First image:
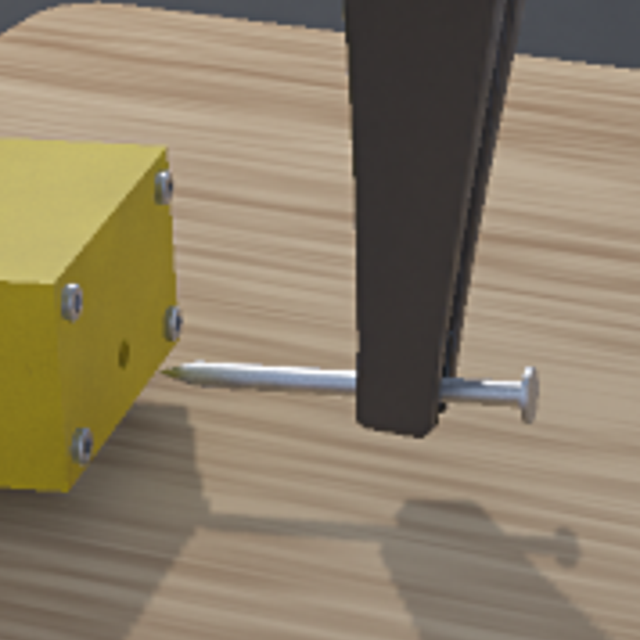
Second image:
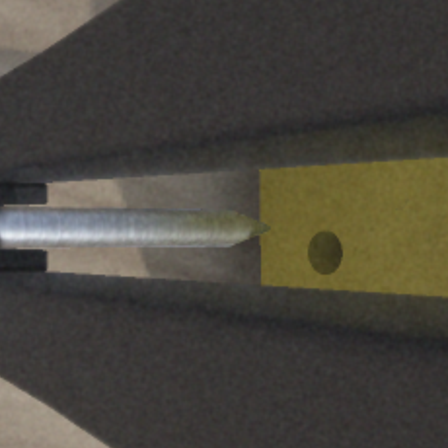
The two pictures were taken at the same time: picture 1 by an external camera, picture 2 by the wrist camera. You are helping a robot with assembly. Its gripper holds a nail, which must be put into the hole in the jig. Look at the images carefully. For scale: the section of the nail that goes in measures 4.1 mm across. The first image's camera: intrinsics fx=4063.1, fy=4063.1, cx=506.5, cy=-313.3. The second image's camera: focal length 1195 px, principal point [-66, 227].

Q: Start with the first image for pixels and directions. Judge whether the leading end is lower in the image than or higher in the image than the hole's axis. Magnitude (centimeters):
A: 0.25 cm lower
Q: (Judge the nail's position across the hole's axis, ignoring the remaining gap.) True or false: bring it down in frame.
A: False
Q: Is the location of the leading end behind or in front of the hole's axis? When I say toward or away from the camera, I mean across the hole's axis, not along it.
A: In front
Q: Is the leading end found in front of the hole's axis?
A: Yes
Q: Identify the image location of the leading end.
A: [160, 372]
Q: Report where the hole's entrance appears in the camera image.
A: [124, 354]
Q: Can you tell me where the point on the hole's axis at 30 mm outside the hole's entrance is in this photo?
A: [296, 365]
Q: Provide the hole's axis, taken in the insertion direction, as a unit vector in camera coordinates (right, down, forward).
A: [-0.97, -0.02, 0.23]
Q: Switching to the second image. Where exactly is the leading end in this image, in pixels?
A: [268, 228]
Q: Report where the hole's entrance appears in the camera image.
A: [324, 252]
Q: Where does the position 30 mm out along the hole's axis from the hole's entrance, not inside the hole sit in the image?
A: [116, 254]
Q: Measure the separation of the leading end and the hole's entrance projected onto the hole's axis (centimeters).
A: 0.73
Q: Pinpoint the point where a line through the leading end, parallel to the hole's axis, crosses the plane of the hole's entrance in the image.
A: [315, 228]
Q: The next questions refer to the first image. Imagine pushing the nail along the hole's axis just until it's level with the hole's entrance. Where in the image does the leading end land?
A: [119, 369]
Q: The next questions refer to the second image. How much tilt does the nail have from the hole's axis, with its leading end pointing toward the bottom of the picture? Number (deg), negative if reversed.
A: 0
